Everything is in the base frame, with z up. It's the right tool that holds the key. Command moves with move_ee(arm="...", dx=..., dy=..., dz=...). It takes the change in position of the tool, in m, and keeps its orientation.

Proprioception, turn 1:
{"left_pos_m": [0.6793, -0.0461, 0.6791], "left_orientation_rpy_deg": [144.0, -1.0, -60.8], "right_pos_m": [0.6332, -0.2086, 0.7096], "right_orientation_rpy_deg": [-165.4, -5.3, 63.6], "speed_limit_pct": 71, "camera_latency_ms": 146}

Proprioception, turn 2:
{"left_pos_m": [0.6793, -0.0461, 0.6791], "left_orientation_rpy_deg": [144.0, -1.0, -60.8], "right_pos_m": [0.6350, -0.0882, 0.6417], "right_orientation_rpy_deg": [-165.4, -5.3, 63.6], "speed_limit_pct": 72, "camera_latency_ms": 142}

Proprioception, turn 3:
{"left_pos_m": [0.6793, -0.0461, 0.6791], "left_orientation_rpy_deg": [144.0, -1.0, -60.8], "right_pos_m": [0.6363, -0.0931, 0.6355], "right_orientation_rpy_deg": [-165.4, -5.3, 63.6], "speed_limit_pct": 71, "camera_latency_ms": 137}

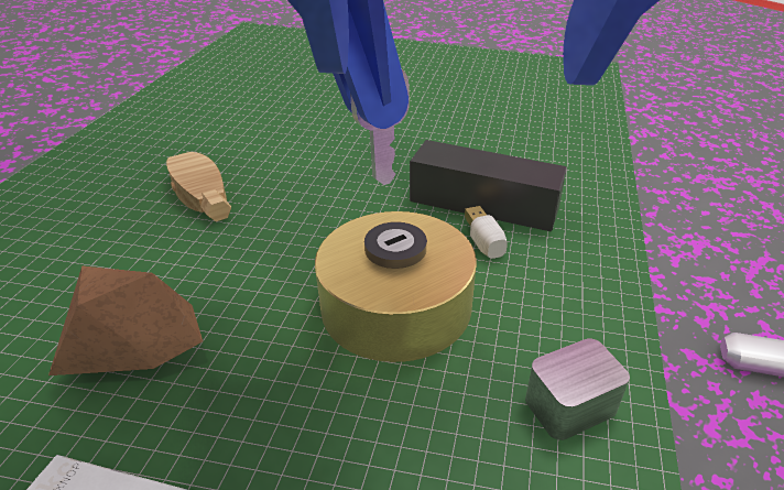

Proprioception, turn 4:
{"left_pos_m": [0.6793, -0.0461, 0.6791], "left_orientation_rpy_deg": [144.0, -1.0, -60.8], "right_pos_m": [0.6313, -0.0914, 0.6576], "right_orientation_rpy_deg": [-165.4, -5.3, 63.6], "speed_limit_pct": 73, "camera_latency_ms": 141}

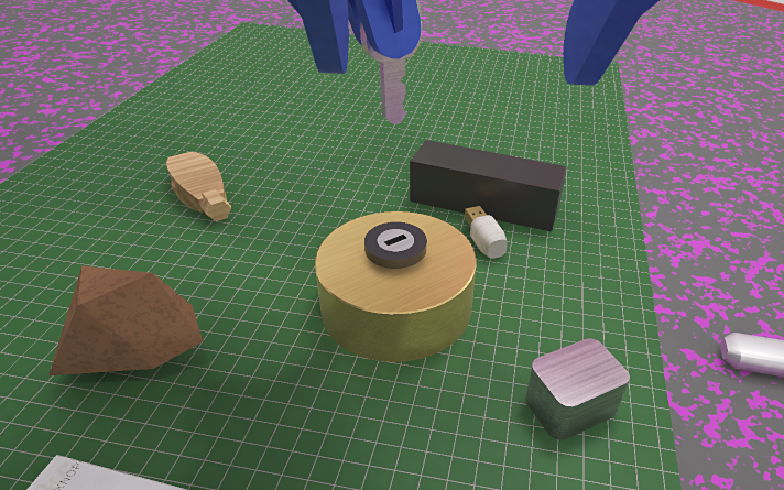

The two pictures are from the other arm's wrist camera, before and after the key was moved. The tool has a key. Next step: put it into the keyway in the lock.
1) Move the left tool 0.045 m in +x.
move_ee(arm="left", dx=0.0450, dy=0.0000, dz=0.0000)
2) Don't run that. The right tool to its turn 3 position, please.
move_ee(arm="right", dx=0.0050, dy=-0.0017, dz=-0.0221)
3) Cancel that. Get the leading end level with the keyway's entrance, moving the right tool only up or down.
move_ee(arm="right", dx=0.0000, dy=0.0000, dz=-0.0493)
